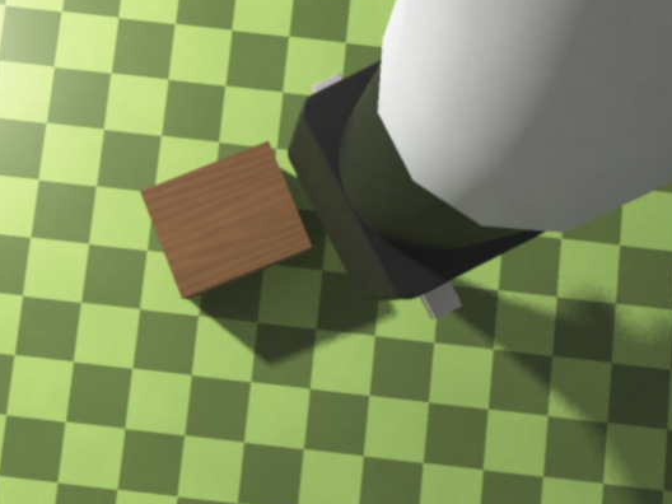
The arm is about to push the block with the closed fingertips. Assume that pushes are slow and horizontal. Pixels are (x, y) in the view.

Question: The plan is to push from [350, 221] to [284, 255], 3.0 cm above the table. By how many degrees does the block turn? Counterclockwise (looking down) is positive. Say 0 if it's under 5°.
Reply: -13
